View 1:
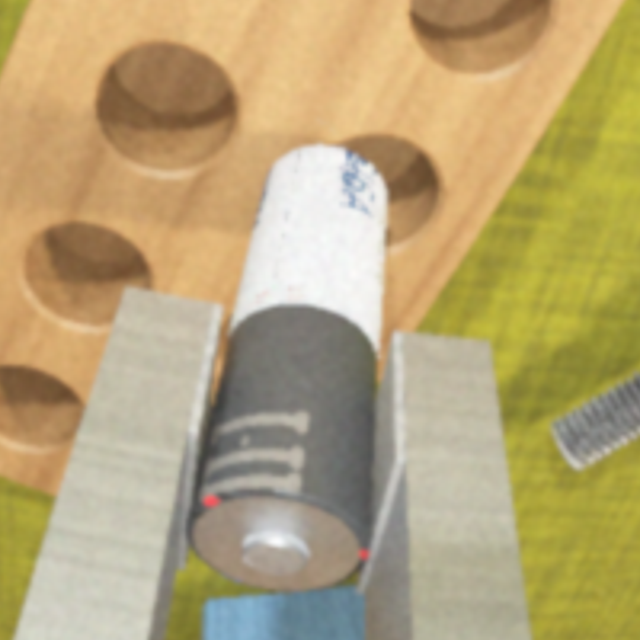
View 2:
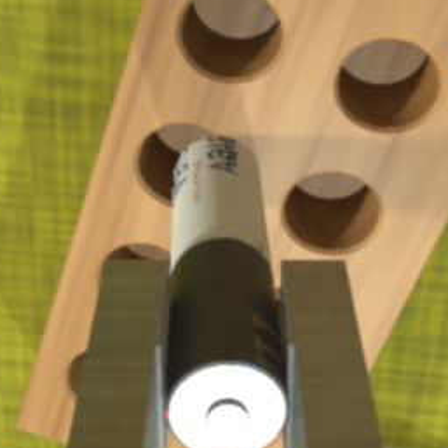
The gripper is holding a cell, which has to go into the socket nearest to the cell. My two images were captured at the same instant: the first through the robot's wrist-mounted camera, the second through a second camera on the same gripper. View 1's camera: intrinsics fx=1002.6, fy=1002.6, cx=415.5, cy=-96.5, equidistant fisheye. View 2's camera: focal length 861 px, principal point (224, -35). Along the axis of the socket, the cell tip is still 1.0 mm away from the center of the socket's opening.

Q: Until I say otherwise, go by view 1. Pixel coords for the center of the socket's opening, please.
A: (372, 197)

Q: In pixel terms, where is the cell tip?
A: (324, 196)

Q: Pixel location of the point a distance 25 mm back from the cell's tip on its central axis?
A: (304, 339)

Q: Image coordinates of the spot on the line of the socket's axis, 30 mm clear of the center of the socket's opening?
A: (403, 364)

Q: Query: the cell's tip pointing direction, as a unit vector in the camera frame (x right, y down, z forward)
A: [0.00, -0.30, 0.95]

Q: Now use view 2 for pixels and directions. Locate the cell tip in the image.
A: (217, 173)

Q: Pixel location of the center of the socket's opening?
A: (184, 166)

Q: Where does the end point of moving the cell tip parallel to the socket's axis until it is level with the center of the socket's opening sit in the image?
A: (217, 169)

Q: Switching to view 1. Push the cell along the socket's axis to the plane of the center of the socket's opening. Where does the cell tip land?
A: (324, 191)

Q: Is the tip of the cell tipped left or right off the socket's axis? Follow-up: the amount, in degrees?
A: 8 degrees right

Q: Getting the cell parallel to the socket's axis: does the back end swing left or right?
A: right

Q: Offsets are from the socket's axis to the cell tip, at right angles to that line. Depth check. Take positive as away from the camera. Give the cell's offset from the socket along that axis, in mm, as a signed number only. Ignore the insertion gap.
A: -2

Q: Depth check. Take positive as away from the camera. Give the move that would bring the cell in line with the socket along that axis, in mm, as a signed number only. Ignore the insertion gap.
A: +2

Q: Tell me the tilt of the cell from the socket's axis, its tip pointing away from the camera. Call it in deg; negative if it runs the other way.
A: -1

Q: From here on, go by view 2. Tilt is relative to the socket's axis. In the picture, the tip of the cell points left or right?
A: left

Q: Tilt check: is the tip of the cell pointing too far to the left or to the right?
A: left
